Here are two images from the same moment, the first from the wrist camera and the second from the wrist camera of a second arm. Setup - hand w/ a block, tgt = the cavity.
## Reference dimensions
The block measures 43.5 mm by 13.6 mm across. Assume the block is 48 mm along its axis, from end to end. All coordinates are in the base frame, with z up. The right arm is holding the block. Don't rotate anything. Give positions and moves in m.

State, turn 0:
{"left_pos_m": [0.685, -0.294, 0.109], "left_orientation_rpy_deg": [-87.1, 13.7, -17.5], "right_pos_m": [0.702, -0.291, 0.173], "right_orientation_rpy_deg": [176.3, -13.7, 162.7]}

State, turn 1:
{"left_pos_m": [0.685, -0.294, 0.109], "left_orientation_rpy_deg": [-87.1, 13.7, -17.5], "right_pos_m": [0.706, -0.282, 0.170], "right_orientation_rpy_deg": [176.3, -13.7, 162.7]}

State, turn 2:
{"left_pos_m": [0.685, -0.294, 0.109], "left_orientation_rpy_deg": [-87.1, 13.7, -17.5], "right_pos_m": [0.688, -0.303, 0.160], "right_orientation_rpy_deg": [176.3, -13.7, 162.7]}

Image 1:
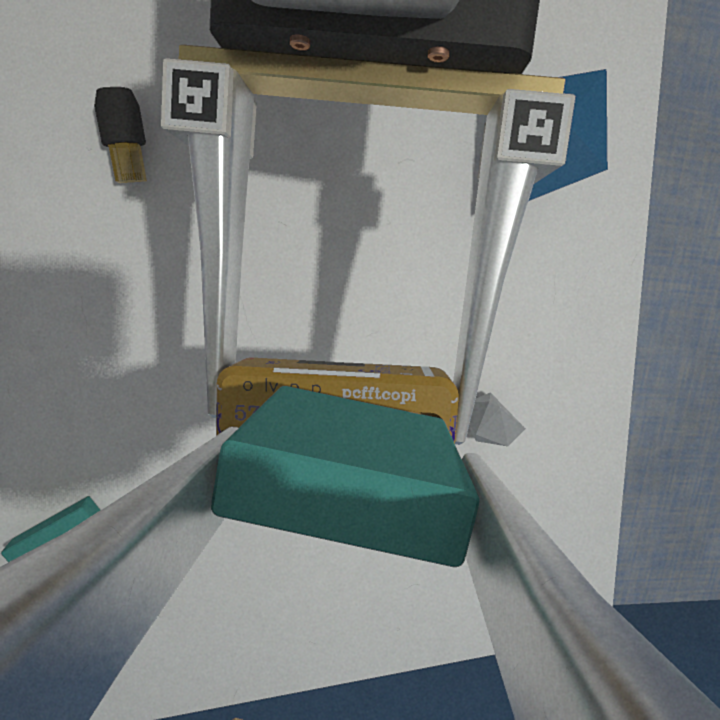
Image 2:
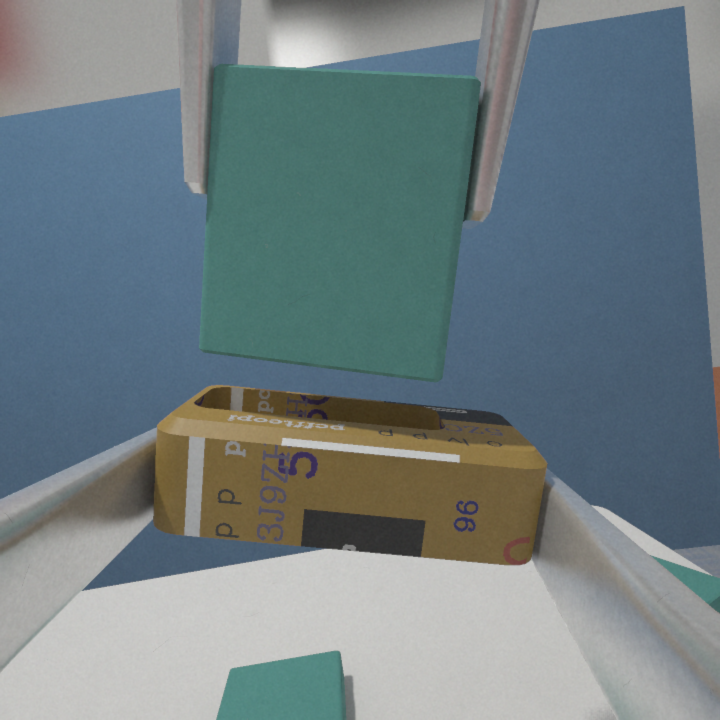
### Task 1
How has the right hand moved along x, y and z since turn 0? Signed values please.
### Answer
[-0.014, -0.012, -0.013]
